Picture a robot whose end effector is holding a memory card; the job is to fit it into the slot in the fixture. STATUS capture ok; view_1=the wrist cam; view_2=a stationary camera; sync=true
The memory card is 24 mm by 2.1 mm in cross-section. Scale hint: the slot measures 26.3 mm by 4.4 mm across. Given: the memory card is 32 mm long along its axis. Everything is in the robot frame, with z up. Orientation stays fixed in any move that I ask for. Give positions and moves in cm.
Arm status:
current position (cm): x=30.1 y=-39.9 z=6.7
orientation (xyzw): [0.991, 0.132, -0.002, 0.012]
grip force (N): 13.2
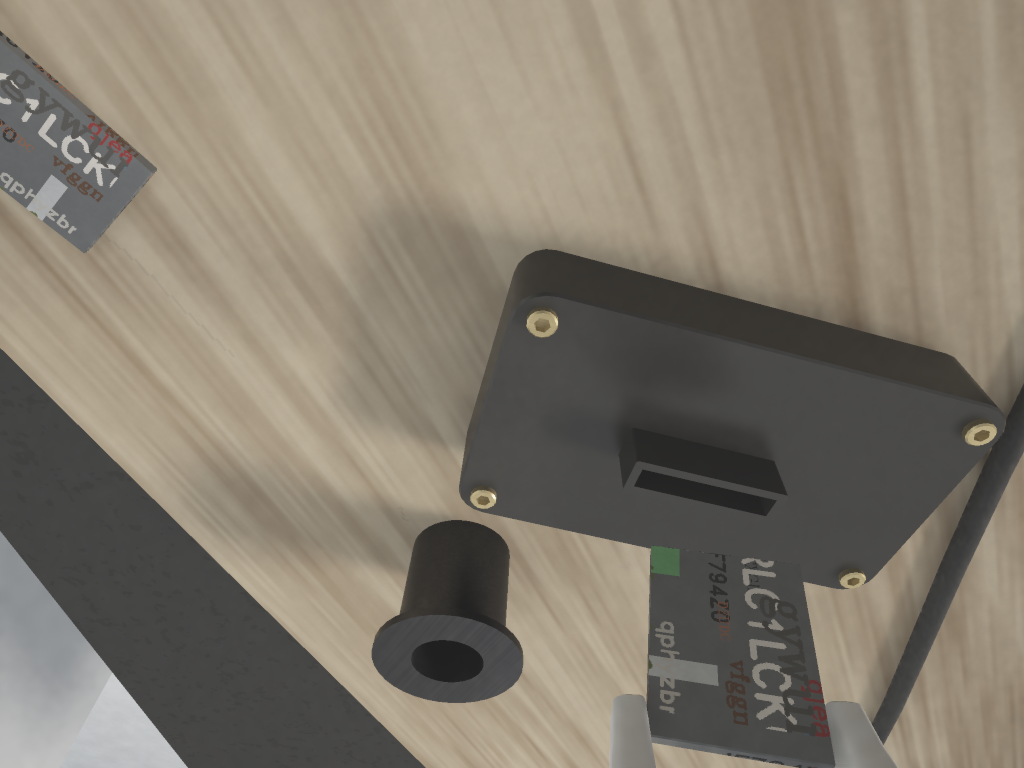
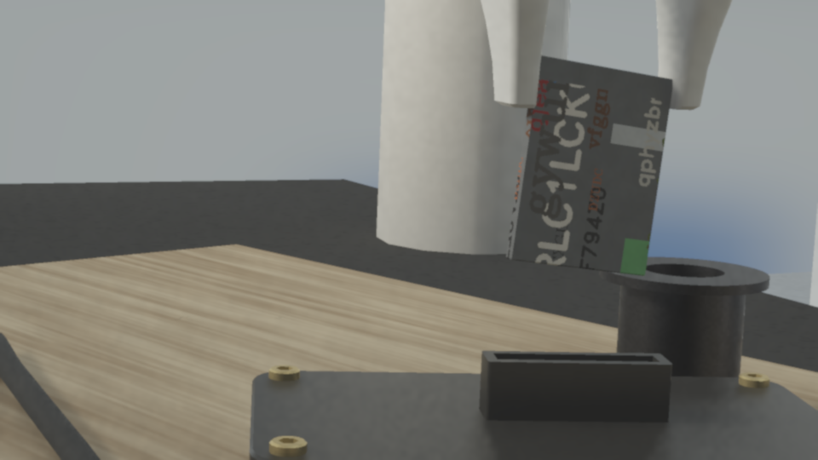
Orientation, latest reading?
[0.991, 0.132, -0.002, 0.012]
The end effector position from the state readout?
x=30.1 y=-39.9 z=6.7
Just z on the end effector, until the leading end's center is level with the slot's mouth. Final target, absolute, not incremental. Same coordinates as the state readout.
x=30.1 y=-39.9 z=5.3
